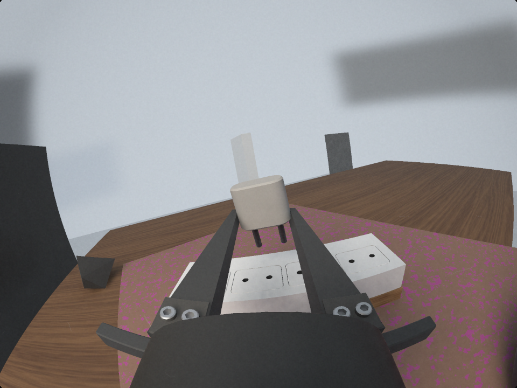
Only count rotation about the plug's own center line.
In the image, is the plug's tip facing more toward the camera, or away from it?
away
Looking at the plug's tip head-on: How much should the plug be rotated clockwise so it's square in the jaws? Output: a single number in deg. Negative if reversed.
5
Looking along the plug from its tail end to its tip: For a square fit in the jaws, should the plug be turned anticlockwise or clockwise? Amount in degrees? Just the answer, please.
anticlockwise, 5 degrees
